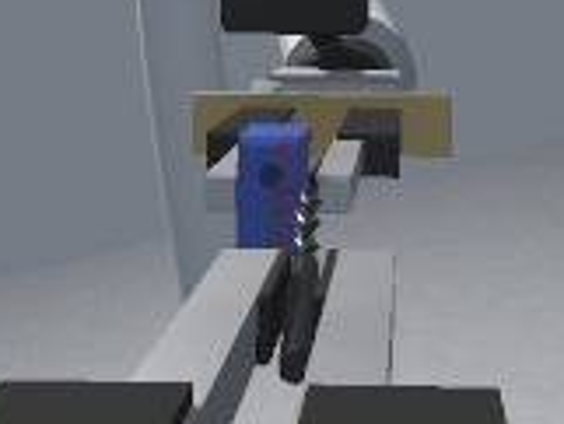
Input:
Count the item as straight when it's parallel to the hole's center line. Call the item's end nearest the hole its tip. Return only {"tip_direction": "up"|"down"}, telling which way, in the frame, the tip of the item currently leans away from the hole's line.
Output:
{"tip_direction": "up"}
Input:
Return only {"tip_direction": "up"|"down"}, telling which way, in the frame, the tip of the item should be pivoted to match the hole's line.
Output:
{"tip_direction": "down"}
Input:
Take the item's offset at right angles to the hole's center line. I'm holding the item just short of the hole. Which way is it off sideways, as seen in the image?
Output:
Right.
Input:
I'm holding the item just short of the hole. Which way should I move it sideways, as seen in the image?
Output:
Left.
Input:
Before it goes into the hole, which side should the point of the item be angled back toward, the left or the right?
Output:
It should be angled back toward the right.
